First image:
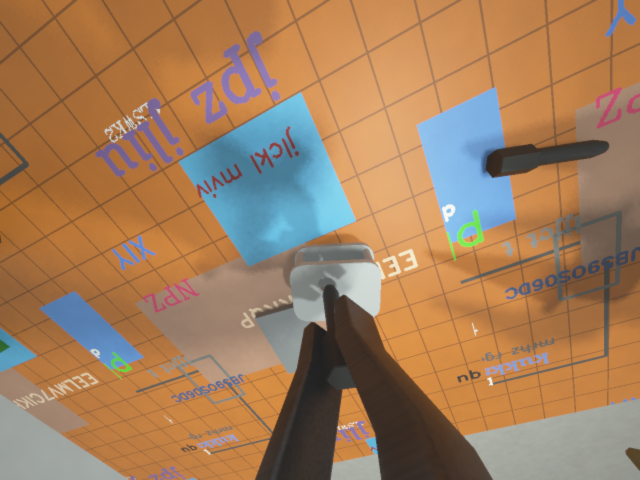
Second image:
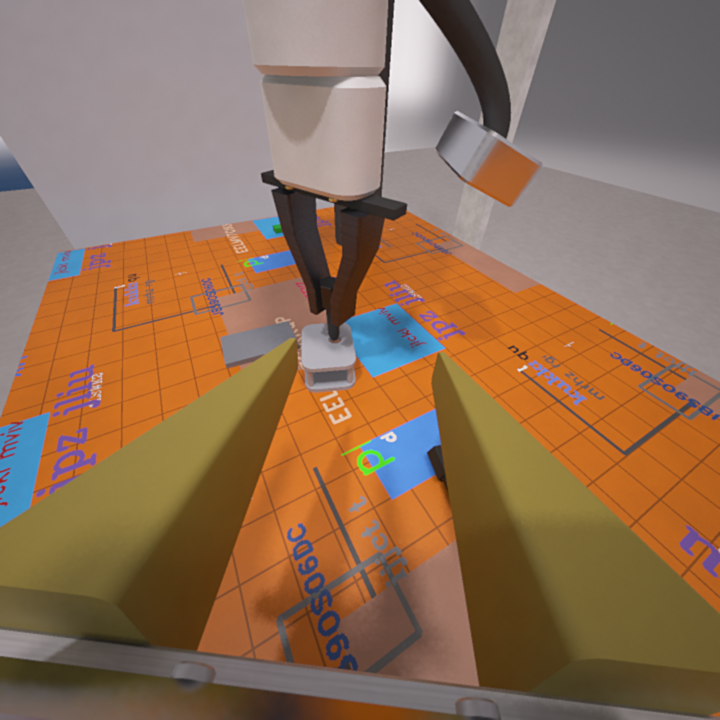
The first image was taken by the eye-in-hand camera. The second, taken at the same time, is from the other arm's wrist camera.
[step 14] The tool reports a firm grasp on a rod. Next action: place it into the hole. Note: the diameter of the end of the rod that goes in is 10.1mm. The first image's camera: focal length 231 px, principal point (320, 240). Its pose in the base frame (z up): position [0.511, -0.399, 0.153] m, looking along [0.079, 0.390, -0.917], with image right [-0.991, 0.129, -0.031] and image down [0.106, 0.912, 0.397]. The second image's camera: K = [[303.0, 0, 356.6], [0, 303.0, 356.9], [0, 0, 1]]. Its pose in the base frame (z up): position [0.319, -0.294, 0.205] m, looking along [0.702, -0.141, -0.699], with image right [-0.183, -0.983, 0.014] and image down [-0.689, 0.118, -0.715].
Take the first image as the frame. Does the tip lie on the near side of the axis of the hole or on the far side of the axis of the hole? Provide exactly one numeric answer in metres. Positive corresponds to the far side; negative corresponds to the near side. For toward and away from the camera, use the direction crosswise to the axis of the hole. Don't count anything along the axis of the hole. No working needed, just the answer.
+0.0005

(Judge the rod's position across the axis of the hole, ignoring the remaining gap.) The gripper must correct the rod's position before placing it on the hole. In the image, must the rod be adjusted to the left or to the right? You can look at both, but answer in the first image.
To the left

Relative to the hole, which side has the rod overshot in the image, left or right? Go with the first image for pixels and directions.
Right

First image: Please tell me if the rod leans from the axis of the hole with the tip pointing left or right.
left

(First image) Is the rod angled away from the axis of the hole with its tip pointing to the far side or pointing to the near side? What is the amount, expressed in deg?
1 deg to the near side
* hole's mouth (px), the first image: (326, 285)
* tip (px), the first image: (329, 288)
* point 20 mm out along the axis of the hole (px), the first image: (326, 306)
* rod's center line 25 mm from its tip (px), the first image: (334, 317)
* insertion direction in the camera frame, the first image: [0.03, -0.40, 0.92]
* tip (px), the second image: (334, 337)
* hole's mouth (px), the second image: (335, 338)
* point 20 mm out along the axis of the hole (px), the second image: (334, 320)
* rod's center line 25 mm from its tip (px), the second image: (332, 316)
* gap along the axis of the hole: 0.0027 m
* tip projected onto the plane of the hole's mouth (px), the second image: (334, 340)
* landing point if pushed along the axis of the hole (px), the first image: (329, 286)
